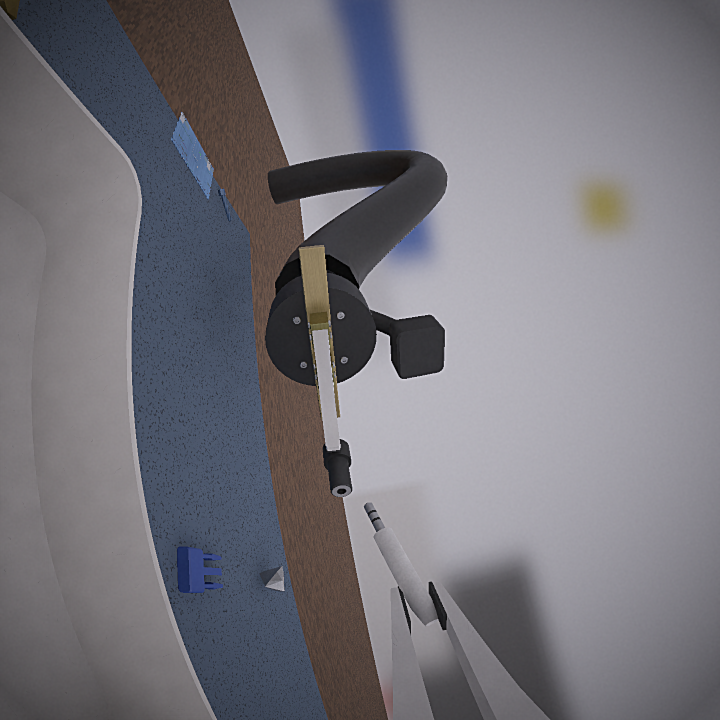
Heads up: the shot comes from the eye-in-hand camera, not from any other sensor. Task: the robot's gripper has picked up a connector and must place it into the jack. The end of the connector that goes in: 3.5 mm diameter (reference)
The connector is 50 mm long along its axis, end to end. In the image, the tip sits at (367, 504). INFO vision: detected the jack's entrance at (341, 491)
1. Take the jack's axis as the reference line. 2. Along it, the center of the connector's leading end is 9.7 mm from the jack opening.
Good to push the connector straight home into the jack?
No. Tilt the connector's back end 13.0 deg left, pivoting on its tip. Move the connector 8.8 mm left and 2.2 mm away from the camera. Then slide it straight in.
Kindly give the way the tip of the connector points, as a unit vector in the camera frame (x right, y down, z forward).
[-0.36, -0.47, 0.81]
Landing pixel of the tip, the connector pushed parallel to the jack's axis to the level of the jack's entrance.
(363, 484)
